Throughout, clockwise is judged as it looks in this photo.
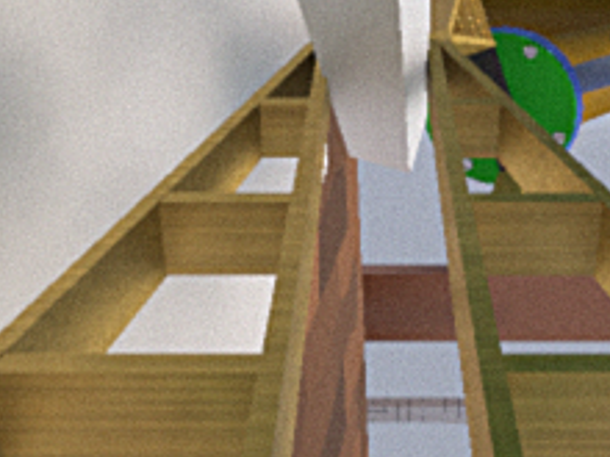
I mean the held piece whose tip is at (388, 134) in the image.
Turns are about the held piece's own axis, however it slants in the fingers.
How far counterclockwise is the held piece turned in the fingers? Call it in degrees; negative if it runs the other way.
-17
